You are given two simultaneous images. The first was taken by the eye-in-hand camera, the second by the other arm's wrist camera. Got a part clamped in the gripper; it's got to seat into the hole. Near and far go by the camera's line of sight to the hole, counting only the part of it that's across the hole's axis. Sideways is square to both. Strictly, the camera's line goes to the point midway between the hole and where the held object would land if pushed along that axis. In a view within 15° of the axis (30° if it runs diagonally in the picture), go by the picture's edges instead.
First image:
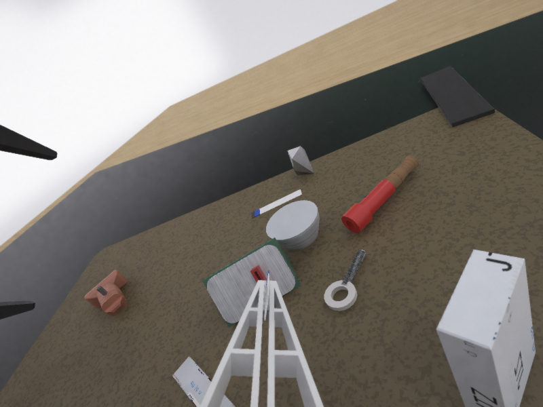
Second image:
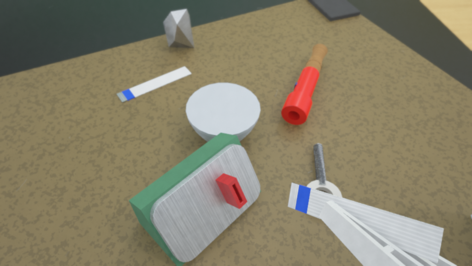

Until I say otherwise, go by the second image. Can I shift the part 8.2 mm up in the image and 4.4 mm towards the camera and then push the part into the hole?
Not yet. That move goes the wrong way. Swing the part's tail end 3° towards the camera, pivoting on its tip. Twist it 39° counterclockwise, as seen from its tail end. Shift the part 8.2 mm down in the image and 4.4 mm towards the camera. Then slide it straight in.

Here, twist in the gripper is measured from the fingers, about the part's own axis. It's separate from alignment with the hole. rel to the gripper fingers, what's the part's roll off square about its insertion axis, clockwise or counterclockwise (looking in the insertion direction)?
clockwise
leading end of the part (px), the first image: (267, 278)
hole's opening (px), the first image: (259, 279)
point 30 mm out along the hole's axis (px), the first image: (255, 289)
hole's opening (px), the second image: (238, 193)
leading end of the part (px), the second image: (290, 194)
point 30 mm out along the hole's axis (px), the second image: (282, 212)
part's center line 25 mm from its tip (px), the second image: (341, 212)
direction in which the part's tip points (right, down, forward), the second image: [-0.66, -0.12, 0.74]
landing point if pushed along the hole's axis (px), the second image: (249, 180)
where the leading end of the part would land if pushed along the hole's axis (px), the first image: (269, 270)
